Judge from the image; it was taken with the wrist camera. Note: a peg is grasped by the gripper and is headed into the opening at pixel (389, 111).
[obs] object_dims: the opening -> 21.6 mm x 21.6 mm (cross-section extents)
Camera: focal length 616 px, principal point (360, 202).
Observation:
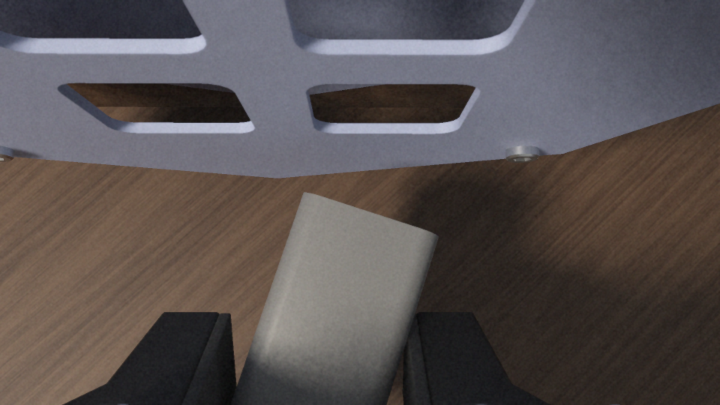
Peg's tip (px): (369, 220)
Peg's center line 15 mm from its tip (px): (340, 310)
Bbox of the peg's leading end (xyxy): [301, 189, 441, 246]
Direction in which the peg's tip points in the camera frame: [0.31, -0.94, 0.14]
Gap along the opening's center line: 13 mm
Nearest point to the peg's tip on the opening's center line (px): (390, 203)
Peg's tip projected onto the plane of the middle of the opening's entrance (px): (369, 144)
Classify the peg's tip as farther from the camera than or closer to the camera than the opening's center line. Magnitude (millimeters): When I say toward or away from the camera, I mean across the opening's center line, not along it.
18 mm farther
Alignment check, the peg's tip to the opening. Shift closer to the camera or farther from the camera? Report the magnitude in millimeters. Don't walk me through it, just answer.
18 mm closer
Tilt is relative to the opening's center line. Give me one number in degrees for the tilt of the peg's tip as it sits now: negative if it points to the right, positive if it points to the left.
-18°
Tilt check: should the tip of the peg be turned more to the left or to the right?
left
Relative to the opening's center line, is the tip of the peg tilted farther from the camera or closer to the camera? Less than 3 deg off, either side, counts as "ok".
ok
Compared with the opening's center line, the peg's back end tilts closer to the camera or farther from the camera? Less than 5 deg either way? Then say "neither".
neither
